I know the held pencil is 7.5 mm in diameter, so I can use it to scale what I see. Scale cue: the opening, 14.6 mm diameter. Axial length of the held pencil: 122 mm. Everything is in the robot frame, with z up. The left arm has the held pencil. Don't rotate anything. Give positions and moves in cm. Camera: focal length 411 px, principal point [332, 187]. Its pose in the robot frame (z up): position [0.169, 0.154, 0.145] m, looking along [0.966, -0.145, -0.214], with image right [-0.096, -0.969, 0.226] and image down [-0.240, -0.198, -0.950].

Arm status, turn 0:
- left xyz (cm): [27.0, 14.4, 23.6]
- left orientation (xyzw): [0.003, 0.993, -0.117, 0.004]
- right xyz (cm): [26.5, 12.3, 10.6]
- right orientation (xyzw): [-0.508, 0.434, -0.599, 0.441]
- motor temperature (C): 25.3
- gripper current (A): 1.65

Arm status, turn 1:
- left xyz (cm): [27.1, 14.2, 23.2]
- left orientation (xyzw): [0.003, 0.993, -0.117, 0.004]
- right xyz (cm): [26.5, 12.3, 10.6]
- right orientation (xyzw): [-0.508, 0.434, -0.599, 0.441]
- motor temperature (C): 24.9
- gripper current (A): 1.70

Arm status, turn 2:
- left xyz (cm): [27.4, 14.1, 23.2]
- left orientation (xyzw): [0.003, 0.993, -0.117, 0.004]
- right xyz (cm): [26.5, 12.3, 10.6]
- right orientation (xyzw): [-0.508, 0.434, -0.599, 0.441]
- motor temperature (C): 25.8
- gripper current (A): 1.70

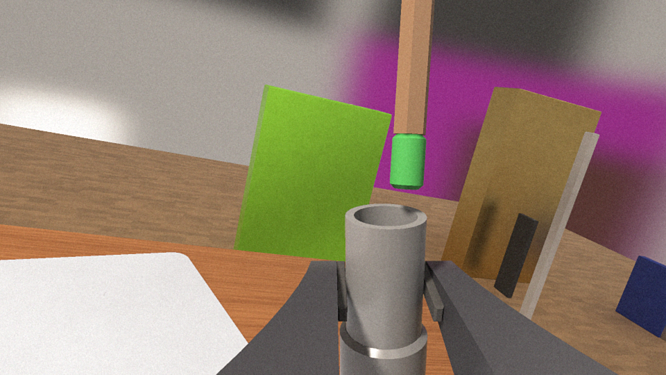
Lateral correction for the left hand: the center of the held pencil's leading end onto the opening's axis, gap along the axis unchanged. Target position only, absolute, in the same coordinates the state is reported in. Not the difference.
[27.4, 14.5, 23.1]
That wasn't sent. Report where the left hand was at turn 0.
[27.0, 14.4, 23.6]
